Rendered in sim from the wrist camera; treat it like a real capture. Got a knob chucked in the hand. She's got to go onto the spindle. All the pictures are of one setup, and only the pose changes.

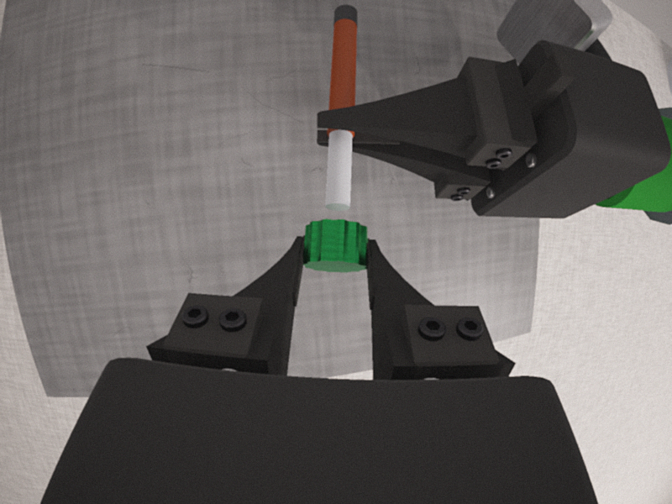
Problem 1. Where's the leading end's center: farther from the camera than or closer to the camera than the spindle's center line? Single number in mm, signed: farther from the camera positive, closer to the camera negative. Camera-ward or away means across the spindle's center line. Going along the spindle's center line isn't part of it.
2
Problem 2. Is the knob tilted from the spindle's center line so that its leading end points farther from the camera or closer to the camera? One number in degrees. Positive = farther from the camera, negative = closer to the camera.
2
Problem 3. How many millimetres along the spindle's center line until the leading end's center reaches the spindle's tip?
7 mm

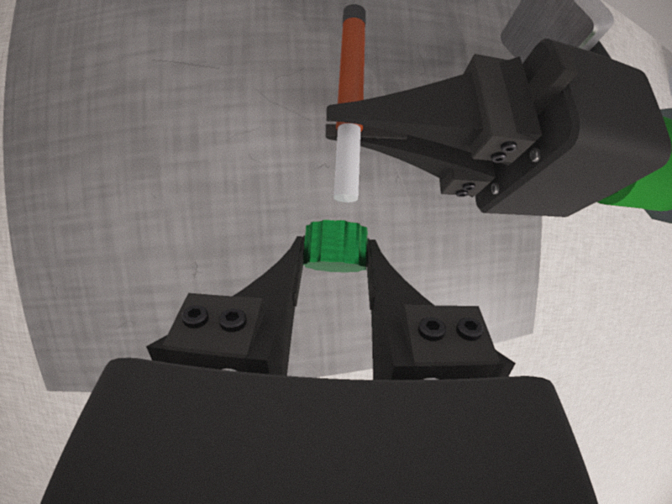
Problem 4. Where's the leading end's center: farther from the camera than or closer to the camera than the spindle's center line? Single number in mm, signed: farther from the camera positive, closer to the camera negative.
1
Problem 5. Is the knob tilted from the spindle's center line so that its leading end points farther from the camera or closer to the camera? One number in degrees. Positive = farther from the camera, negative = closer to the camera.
0
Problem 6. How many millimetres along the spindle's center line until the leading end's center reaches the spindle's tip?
11 mm

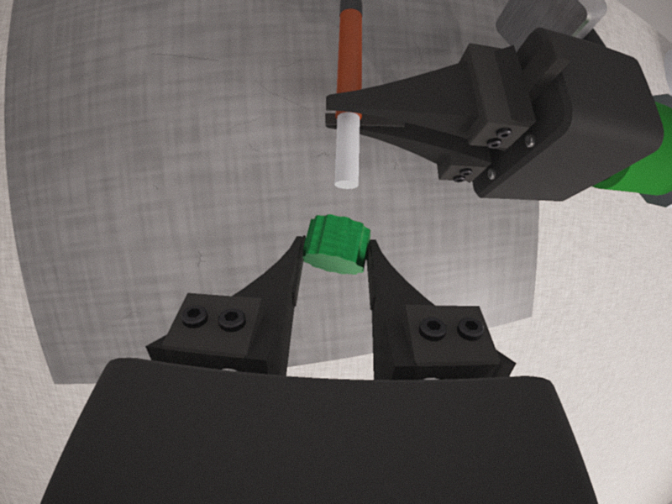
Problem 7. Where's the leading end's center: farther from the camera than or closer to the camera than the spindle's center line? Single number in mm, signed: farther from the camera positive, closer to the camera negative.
-1
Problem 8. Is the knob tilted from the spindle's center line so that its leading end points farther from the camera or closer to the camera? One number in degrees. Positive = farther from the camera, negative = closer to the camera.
7
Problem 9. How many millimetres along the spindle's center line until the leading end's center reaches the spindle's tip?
16 mm

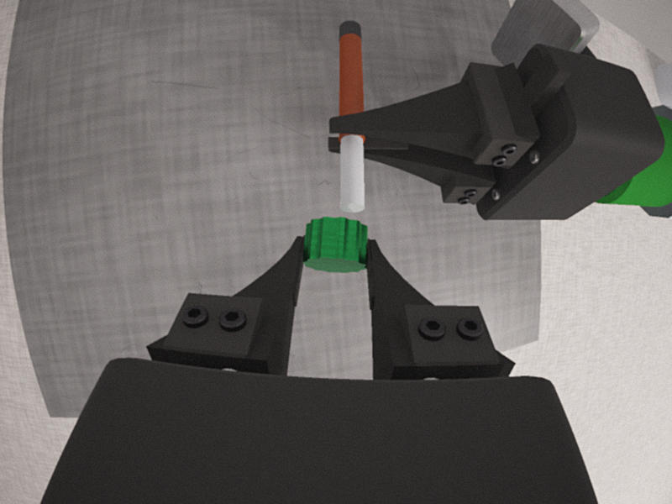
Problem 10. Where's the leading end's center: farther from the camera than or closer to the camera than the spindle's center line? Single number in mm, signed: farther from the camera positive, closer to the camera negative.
0
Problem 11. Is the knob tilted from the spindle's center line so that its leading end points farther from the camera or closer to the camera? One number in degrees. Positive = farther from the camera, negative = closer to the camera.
0
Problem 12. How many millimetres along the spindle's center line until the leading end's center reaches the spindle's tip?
7 mm

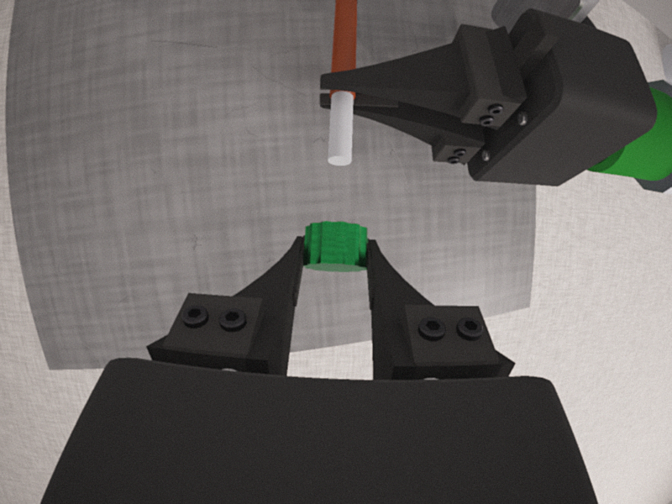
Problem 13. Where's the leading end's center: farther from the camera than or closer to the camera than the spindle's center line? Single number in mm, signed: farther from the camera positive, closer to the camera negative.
0
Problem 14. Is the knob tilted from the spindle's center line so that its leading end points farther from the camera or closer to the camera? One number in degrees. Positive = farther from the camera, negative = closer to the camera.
0
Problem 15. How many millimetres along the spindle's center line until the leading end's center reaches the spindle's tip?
25 mm

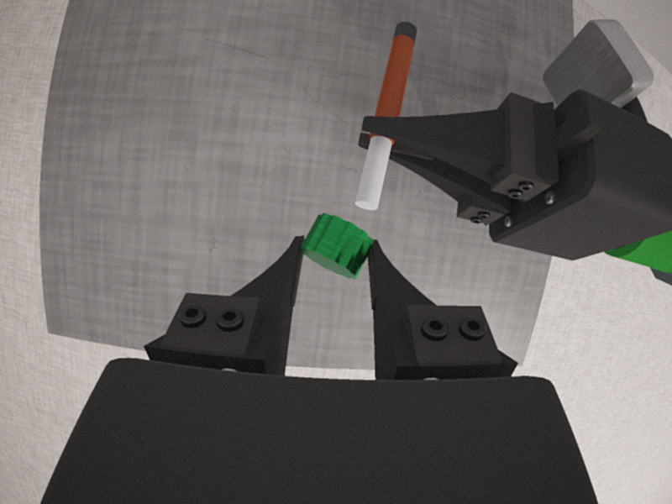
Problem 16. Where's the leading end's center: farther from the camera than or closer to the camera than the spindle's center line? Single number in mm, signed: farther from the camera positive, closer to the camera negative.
-7
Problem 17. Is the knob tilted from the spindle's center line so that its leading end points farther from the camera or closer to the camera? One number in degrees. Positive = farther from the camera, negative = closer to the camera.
1
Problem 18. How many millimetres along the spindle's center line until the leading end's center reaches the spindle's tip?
13 mm

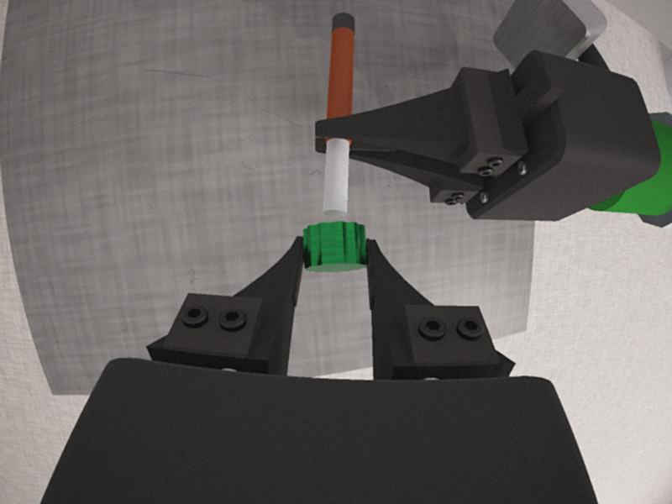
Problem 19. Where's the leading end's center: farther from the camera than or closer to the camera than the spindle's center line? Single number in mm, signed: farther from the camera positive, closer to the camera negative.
-4
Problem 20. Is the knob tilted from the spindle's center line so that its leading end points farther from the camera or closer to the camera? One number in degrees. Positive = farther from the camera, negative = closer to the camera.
0
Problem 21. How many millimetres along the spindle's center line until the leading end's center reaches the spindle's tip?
7 mm

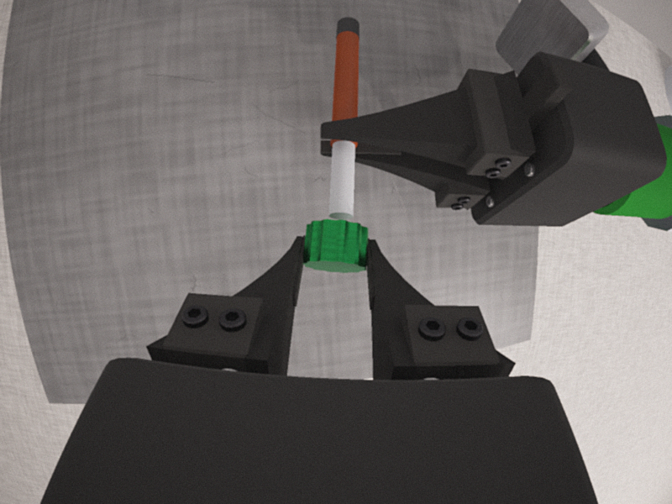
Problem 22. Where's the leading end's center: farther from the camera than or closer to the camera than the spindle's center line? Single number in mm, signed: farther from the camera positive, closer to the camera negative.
-2
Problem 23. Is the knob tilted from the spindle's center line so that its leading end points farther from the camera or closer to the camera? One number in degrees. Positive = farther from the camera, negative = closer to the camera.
0
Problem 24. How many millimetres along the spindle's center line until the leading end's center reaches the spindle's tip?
5 mm
